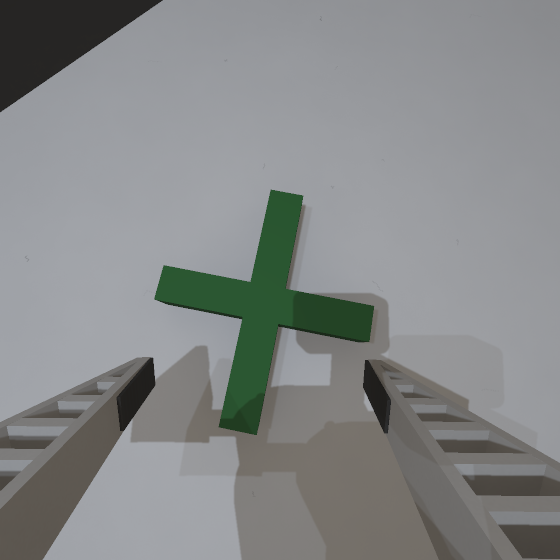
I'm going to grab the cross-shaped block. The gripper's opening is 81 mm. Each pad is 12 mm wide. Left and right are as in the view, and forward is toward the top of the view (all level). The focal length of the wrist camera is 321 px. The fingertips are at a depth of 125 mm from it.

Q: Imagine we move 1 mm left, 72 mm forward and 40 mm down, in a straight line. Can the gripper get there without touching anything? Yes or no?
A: Yes

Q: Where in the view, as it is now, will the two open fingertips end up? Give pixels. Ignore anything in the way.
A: [191, 230] and [336, 232]

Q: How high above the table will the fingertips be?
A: 29 mm
